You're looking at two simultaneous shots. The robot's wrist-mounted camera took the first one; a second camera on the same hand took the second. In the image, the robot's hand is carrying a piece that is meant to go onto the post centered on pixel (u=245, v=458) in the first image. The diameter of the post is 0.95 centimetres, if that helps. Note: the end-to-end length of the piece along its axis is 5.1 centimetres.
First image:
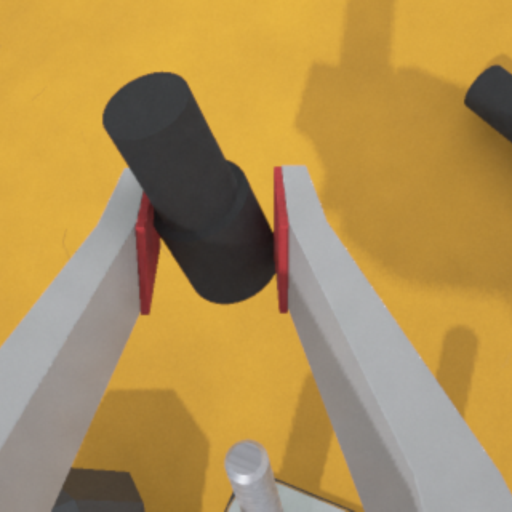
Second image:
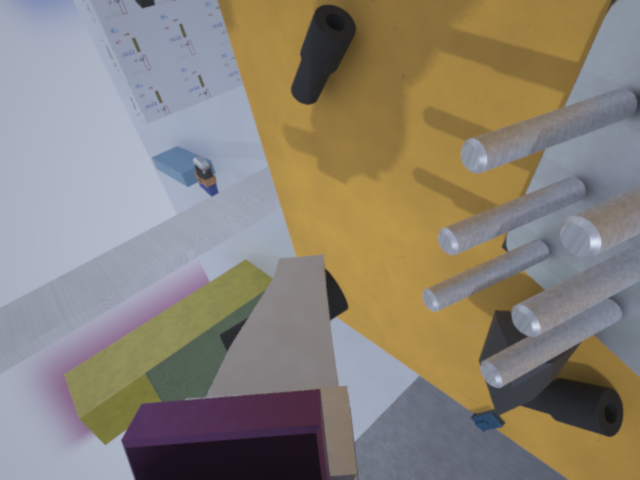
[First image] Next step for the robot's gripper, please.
Tilt the piece's tail end 10 degrees right, pivoting on its leading end. Shift the piece 9.4 mm left and 31.4 mm toward the camera. Then push it straight on.
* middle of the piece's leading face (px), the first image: x=234, y=262
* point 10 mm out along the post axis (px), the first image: x=238, y=437
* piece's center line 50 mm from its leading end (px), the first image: x=147, y=109
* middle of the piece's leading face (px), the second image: x=335, y=288
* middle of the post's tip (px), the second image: x=427, y=301
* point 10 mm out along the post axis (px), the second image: x=406, y=311
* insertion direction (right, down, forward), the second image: [0.90, -0.34, 0.28]
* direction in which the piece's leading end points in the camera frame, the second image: [0.85, -0.49, 0.22]
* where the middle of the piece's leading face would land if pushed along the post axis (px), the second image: x=382, y=268
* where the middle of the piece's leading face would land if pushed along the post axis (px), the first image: x=250, y=322
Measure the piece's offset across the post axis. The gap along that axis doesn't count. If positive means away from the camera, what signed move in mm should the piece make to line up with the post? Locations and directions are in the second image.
-26.1 mm
